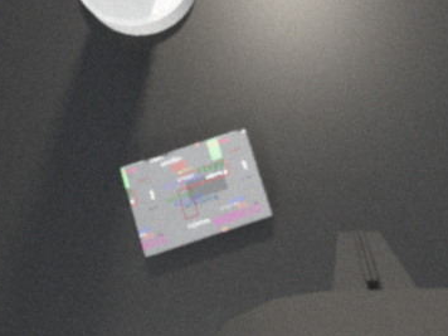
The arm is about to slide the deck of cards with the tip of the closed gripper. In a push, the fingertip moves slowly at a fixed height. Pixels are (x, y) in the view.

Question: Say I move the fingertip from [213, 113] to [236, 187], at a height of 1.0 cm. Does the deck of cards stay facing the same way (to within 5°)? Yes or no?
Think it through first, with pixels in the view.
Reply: In the view, it goes mostly down.
The center of mass is at [198, 192].
The push's line passes right of the center of mass.
Pushing down, right of the center of mass, turns it clockwise.
Answer: No
